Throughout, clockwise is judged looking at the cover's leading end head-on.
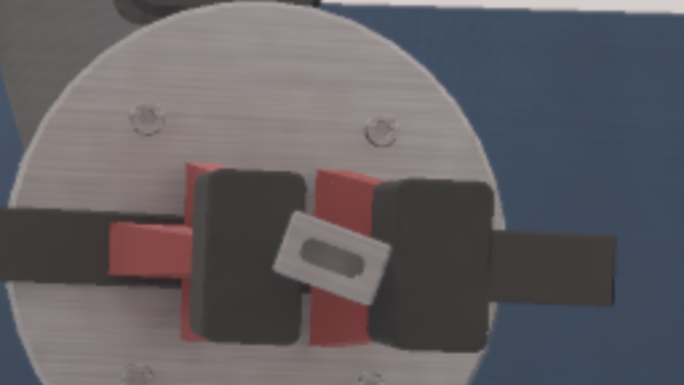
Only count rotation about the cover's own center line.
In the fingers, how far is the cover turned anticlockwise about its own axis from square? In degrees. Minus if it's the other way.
-18

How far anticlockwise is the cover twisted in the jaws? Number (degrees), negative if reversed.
-18
